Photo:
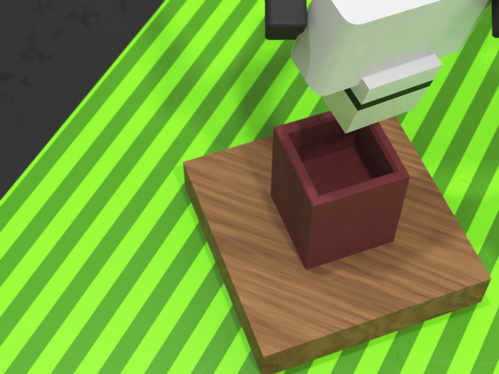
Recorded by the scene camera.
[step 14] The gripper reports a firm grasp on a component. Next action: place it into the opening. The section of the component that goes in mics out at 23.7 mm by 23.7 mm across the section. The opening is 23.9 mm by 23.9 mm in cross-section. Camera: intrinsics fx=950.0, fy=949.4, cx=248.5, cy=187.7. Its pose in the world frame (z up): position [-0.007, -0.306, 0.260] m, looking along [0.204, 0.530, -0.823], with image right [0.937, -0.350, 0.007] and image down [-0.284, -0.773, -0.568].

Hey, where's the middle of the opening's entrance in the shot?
(340, 150)
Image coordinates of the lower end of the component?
(357, 90)
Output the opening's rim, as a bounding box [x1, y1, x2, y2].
[288, 110, 394, 193]
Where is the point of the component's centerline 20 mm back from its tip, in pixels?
(381, 44)
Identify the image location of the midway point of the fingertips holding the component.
(403, 32)
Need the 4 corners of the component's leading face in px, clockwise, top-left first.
(304, 70), (369, 49), (411, 109), (345, 133)
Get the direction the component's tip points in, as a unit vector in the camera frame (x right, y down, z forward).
[-0.21, 0.50, 0.84]
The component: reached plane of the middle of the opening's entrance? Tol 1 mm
No
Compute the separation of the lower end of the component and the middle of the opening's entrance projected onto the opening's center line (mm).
22.2
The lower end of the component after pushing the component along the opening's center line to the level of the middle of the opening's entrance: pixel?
(350, 138)
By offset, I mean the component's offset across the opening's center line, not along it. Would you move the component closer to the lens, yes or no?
Yes
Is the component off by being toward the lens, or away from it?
Away from the lens, 4.9 mm.
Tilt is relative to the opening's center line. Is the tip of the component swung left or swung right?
It's swung left.
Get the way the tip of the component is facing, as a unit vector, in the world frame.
[-0.17, 0.13, -0.98]
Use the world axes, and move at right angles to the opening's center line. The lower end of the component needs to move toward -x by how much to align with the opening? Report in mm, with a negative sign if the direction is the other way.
+4.5
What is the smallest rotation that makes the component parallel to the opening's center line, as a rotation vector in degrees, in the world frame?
[-7, -10, 0]
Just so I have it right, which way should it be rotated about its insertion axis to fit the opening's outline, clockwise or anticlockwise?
Clockwise
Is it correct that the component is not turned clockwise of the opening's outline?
Yes
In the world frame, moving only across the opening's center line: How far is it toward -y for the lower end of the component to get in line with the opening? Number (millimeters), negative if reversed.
+3.1
